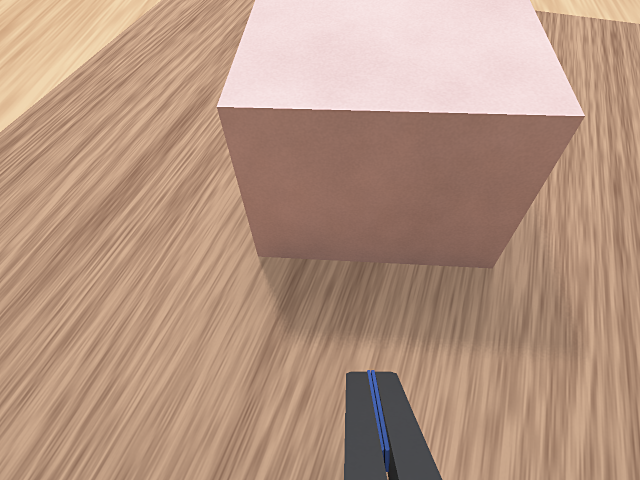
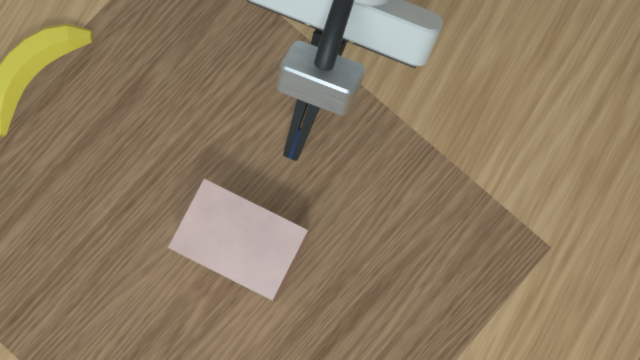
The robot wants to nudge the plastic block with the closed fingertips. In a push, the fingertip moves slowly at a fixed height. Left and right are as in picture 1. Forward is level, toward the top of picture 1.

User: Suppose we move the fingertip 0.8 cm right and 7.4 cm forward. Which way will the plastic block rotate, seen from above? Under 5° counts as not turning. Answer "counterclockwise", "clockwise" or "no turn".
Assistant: no turn

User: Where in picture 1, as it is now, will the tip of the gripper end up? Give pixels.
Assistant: (377, 173)

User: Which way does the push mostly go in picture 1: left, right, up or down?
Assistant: up

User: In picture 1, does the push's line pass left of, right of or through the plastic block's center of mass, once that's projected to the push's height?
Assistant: Through it

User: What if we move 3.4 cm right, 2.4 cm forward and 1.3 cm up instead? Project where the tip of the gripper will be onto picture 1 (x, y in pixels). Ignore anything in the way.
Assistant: (494, 272)

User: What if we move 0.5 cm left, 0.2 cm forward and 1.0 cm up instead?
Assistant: (353, 359)

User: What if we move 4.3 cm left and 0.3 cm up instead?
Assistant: (205, 377)

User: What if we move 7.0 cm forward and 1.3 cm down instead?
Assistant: (354, 205)

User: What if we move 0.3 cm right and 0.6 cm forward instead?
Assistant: (381, 355)
